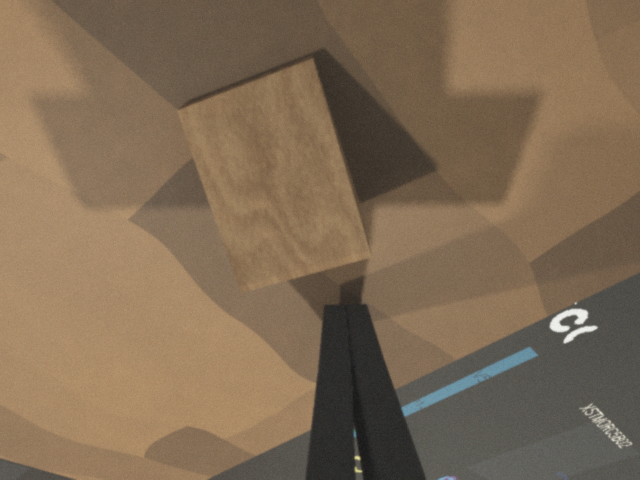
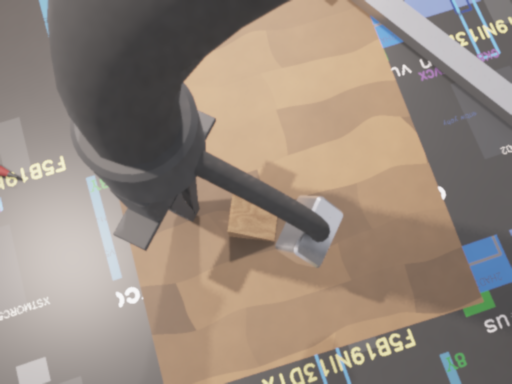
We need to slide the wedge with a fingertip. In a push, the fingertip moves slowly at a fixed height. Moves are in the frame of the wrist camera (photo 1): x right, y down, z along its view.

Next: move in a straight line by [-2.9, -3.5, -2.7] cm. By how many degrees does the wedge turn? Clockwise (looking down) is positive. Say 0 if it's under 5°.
39

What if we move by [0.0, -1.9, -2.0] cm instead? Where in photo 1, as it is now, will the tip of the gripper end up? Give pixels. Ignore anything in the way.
[349, 269]
